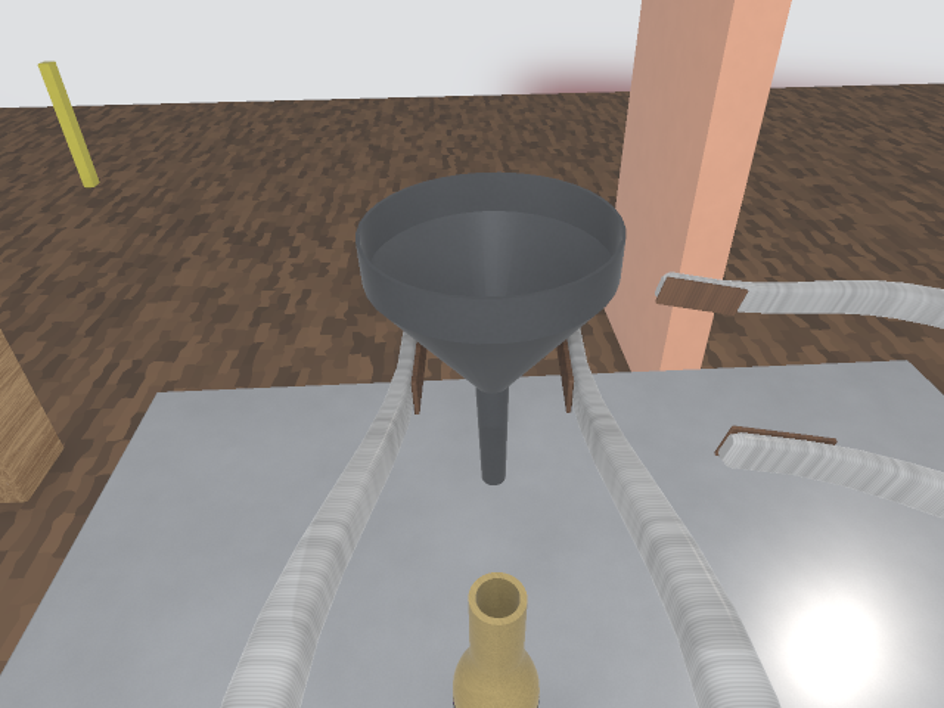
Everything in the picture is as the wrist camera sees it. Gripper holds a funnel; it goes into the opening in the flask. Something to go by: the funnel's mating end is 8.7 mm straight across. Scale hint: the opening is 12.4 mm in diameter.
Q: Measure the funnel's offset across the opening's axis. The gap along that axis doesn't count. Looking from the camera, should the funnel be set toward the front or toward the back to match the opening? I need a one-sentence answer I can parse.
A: It should be set toward the front.

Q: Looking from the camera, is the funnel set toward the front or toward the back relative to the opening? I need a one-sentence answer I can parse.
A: It is set toward the back.

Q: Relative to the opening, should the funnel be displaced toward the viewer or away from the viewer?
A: Toward the viewer

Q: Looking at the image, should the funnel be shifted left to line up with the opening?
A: No

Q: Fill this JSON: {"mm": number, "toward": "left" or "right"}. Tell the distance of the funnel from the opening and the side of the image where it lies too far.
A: {"mm": 1.7, "toward": "left"}

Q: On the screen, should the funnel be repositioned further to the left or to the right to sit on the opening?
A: It should be repositioned further to the right.

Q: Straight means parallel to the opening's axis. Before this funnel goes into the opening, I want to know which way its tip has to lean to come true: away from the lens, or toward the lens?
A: Toward the lens

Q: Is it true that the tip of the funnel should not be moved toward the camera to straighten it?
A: No
